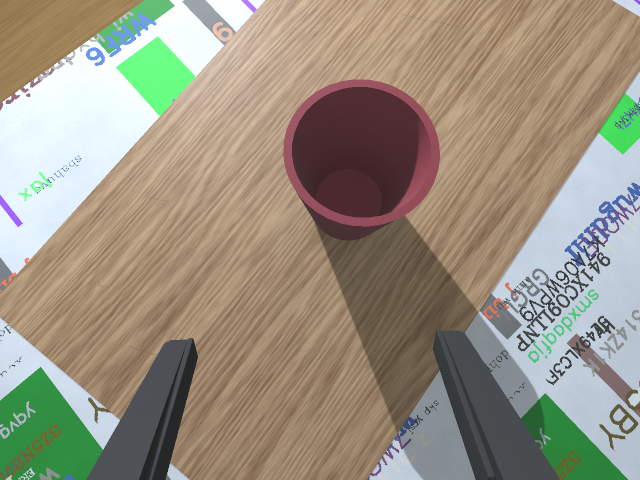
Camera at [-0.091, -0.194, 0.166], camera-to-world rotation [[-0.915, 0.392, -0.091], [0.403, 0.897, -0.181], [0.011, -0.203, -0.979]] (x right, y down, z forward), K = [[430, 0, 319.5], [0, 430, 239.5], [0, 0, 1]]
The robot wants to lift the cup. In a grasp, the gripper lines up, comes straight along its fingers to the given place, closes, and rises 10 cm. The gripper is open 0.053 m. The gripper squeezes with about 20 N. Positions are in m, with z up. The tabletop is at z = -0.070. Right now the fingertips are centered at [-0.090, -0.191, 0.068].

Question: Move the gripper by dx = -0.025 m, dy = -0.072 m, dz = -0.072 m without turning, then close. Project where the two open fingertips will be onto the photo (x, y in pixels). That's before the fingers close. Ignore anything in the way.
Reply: [237, 154] and [363, 151]

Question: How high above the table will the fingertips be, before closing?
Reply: 0.066 m

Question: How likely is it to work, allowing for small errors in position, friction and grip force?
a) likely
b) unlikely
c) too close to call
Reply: a
